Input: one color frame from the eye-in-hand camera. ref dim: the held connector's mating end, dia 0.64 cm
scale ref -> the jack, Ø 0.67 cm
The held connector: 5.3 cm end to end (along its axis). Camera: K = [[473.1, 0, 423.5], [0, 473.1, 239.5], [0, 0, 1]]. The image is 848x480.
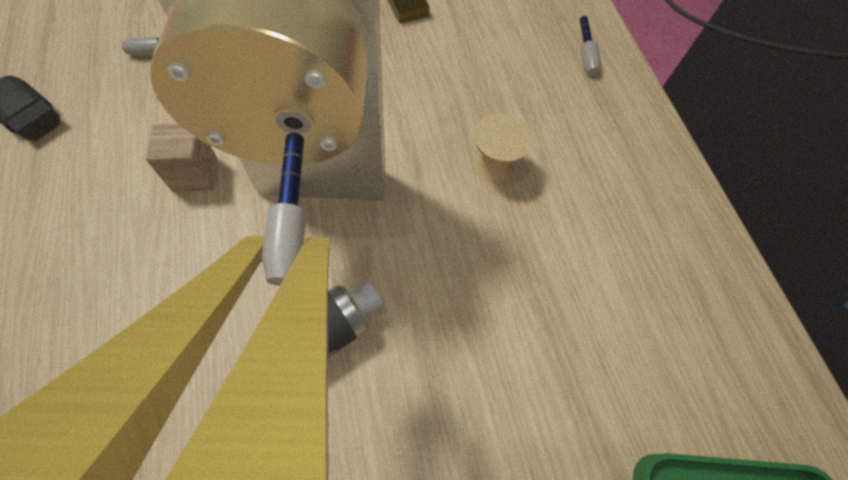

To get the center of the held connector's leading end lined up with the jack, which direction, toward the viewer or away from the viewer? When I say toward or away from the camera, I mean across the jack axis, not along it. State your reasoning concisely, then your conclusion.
Tip at (295, 136), jack at (293, 123)
Gap along the axis ≈ 6.0 mm
Pushed straight in, it lands at (297, 122)
Its miss has a component of 1.6 px toward the viewer
Scale that way ≈ 1.77 px/mm
Offset = 1.6 / 1.77 = 0.9 mm
Final answer: Away
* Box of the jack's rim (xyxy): [283, 116, 303, 129]
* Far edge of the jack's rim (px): (292, 128)
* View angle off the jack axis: 53°
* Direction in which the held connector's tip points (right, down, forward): [-0.03, -0.90, 0.43]
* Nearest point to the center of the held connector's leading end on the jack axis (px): (291, 137)
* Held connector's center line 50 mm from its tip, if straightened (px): (272, 271)
